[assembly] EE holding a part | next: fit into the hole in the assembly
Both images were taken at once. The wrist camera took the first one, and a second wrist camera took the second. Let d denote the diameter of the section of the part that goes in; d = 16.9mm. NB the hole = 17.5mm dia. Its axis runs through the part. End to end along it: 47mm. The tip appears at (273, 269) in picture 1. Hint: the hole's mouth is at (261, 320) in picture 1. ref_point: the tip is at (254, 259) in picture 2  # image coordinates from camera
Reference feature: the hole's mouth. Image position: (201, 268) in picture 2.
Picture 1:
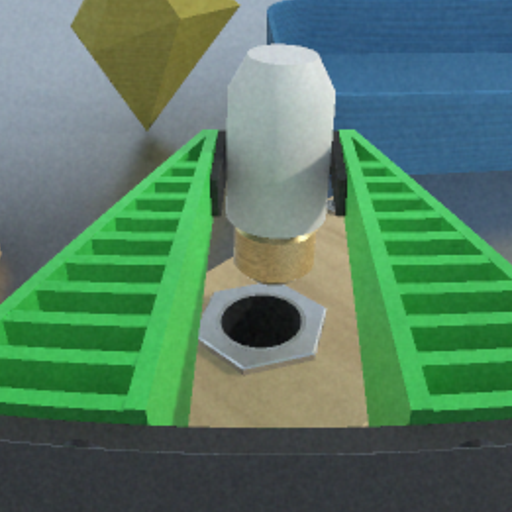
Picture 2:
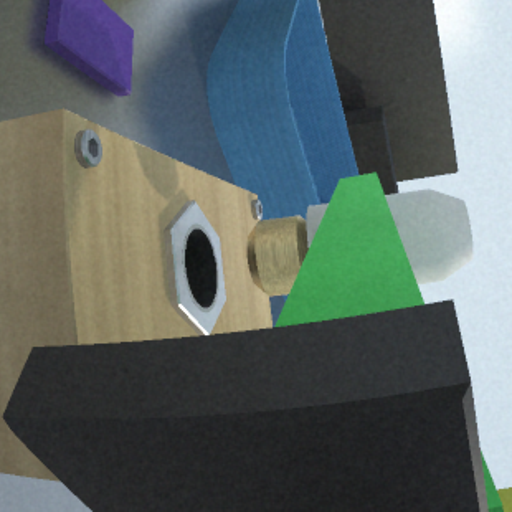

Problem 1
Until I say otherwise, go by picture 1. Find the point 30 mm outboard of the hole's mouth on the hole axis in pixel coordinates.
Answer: (259, 203)

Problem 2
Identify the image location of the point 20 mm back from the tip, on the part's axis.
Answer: (277, 186)

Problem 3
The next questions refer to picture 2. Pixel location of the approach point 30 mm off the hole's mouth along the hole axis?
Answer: (335, 252)

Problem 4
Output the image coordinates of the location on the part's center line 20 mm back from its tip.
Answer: (343, 248)

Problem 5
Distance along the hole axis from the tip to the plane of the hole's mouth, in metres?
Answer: 0.0107 m

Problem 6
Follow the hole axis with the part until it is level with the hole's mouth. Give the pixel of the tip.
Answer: (209, 264)

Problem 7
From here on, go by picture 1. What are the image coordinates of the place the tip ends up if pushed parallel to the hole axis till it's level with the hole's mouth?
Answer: (273, 308)

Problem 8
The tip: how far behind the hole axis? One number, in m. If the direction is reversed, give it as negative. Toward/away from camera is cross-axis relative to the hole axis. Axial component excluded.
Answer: 0.0042

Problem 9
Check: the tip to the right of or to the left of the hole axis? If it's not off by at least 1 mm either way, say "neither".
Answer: Right

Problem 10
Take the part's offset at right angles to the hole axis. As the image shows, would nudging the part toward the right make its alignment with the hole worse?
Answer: Yes

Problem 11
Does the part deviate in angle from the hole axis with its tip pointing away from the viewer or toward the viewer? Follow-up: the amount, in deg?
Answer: 3 degrees toward

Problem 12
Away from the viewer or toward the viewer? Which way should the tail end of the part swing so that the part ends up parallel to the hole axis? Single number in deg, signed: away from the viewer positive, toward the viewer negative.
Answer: -3

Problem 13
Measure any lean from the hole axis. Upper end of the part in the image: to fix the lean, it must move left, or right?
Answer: left

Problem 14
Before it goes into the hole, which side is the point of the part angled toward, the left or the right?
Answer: It's angled toward the left.
